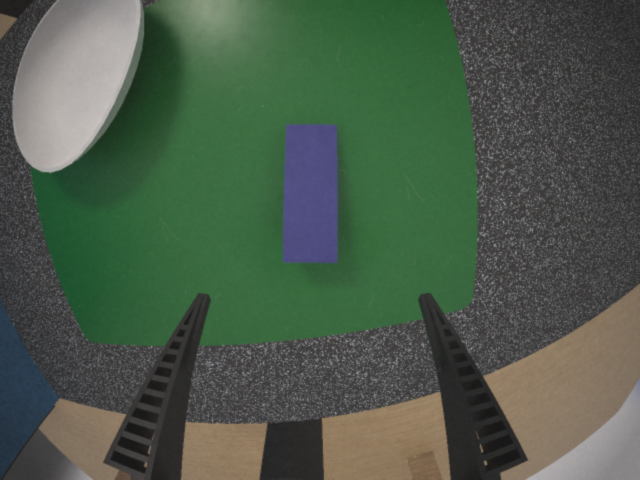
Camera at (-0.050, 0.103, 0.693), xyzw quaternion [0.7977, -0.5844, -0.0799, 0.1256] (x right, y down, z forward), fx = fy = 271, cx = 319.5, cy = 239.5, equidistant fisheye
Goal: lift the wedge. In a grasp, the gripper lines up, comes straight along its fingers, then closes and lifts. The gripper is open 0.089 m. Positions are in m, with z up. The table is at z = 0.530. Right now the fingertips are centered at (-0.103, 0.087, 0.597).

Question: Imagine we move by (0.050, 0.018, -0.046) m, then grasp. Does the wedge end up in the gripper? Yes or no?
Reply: No

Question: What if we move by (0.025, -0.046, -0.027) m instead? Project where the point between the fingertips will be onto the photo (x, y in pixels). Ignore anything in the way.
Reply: (415, 252)

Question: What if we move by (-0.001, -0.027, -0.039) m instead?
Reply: (359, 278)
